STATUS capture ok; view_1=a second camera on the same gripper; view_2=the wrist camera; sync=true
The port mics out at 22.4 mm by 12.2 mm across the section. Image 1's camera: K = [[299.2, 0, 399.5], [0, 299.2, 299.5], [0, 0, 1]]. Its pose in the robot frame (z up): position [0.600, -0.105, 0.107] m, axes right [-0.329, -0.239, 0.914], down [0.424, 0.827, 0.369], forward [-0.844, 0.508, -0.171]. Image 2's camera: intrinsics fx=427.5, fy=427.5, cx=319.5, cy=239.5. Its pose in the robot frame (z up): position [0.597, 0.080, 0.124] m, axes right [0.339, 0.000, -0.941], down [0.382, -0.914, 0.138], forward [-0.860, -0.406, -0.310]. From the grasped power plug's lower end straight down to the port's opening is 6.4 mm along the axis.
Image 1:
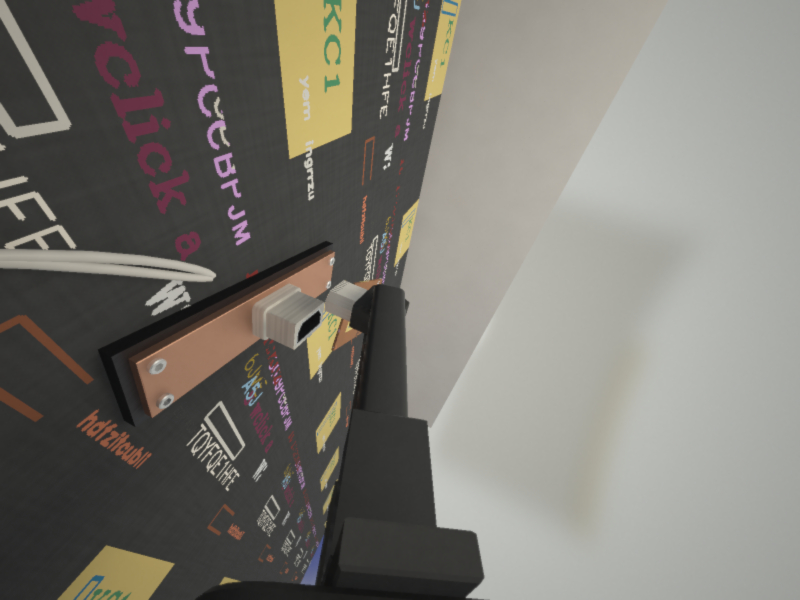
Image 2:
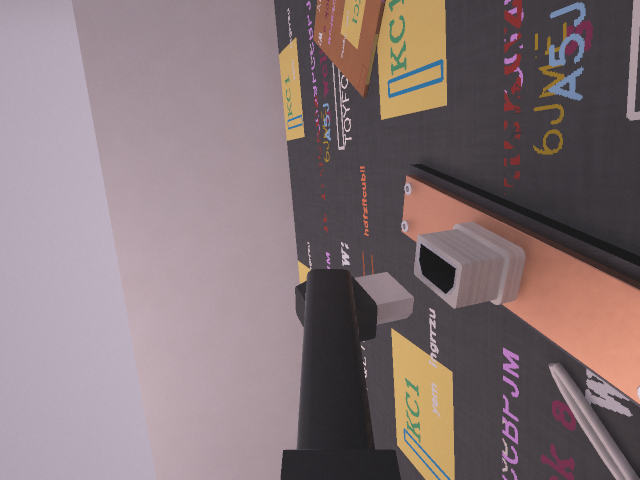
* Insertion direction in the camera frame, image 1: [-0.91, -0.37, 0.17]
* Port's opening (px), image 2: (435, 269)
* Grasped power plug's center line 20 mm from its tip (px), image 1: (366, 306)
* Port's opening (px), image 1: (309, 324)

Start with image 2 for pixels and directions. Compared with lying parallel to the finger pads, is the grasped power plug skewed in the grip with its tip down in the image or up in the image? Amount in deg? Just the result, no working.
0°

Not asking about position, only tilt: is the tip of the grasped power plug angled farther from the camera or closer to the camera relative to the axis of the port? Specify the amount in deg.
0°
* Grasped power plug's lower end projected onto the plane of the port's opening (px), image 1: (325, 289)
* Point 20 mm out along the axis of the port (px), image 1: (340, 338)
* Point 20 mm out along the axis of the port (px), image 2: (387, 278)
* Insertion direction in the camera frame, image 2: [0.94, -0.14, 0.31]
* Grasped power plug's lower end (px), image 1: (335, 293)

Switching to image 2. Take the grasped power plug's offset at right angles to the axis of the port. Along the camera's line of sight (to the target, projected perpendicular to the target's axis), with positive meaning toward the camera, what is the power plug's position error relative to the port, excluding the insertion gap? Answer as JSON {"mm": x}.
{"mm": -20.7}

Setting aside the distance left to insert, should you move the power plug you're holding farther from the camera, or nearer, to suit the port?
Nearer
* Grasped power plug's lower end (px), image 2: (399, 296)

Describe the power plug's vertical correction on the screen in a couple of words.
Move it up
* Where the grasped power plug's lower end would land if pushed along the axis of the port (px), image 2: (412, 293)
